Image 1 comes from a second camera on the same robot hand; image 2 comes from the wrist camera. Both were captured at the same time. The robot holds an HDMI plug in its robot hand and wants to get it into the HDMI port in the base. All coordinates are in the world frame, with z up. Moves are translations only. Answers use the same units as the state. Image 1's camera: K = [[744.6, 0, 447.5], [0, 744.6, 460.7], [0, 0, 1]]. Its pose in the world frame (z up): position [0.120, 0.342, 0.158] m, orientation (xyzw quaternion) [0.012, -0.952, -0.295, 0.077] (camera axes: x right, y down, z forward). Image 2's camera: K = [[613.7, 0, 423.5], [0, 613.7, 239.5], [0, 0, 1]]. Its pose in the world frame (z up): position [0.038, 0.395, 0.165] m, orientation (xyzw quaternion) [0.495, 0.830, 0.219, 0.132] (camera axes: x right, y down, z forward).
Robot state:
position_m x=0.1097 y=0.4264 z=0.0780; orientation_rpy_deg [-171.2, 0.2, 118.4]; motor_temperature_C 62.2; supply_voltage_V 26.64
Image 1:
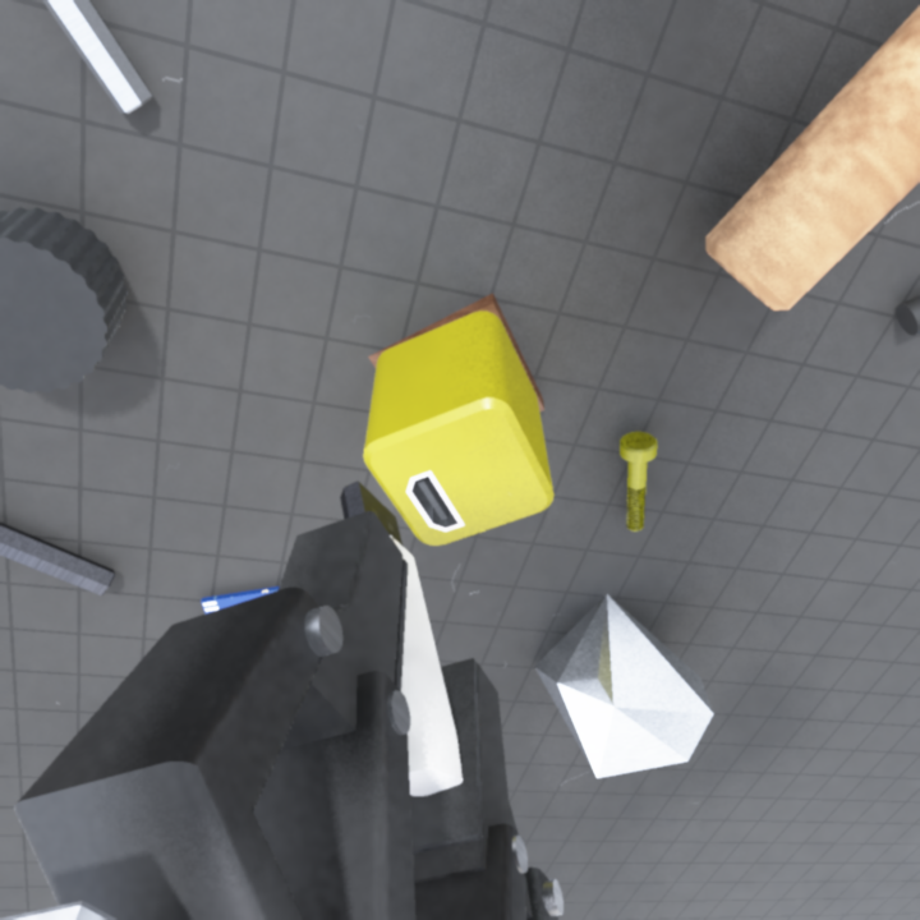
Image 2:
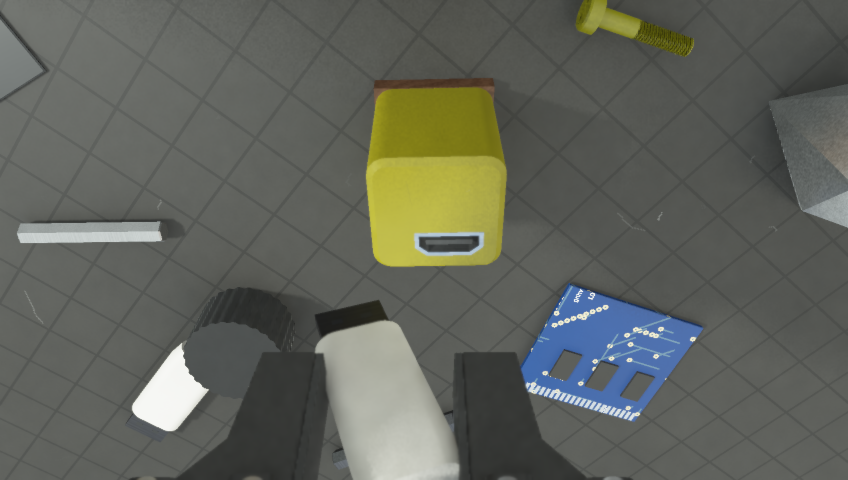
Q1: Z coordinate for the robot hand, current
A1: 0.0780 m
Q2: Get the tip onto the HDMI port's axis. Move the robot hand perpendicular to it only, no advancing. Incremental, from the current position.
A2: x=-0.0120 y=0.0188 z=0.0002
